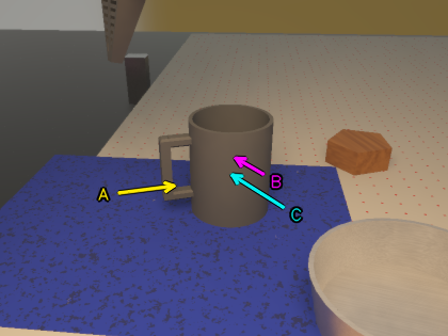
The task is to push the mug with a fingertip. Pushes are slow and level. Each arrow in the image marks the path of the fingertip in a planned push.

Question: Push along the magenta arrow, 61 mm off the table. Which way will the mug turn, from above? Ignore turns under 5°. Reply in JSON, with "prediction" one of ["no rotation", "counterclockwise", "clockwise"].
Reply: {"prediction": "no rotation"}
